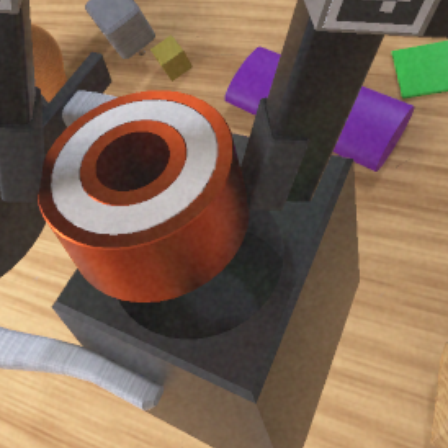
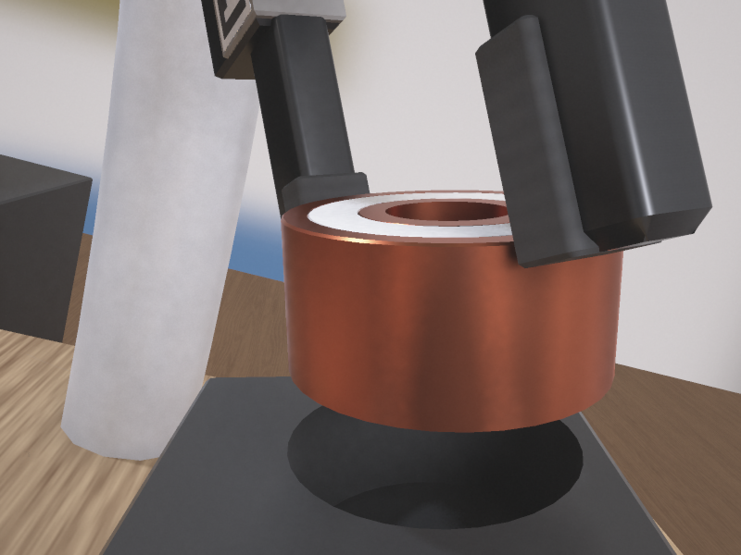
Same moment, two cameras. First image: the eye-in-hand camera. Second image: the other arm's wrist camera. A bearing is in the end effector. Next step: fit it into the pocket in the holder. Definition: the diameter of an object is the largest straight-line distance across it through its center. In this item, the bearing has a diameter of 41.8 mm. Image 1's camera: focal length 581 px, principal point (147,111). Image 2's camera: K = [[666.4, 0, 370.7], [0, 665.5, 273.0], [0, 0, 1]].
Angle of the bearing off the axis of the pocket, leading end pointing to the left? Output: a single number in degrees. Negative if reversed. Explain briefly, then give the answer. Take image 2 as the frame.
Leading end at (447,357)
10 mm back along its center line: (447,285)
If it were straight, that would be at (447,285)
The difference has a component of 0.0 px to the right
At about 7.8 px/mm, that's 0.0 / 7.8 = 0.0 mm
Its tail end leans asin(0.0 / 10) = 0° that way
Final answer: 0
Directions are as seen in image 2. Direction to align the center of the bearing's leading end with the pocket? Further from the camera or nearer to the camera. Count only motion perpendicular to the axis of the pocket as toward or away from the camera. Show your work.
Image 2: leading end at (447,357), pocket at (432,440)
Image 1: leading end at (157,216), pocket at (194,253)
Let g be the gap along the axis, d the offset away from image 2's camera, and s the offset to the right in image 2
s ≈ 2.0 mm
In image 2 it looks 10.7 mm out along the axis: 0.88 g + 0.47 d - 0.01 s = 10.7
In image 1 it looks 10.6 mm out along the axis: 0.56 g - 0.64 d - 0.52 s = 10.6
Solving: g = 14.9 mm, d = -5.1 mm
Final answer: further
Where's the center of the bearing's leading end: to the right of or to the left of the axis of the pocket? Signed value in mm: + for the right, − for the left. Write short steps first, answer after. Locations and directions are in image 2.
Leading end at (447,357), pocket at (432,440)
Gap along the axis ≈ 14.9 mm
Pushed straight in, it lands at (446,459)
Its miss has a component of 14.0 px to the right
Scale that way ≈ 7.08 px/mm
Offset = 14.0 / 7.08 = 2.0 mm
Final answer: +2.0
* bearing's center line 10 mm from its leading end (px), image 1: (145,189)
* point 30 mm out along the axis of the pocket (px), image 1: (163,175)
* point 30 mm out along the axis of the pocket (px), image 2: (432,238)
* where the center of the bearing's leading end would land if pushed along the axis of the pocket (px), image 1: (172,251)
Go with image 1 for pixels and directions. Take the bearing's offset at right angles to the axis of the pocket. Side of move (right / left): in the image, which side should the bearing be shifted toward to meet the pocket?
Right
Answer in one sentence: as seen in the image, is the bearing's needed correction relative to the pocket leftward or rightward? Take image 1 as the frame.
Its needed correction is rightward.
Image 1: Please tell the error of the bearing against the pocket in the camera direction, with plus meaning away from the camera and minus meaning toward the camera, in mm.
+2.9 mm
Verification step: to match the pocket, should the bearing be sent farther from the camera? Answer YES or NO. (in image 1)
NO
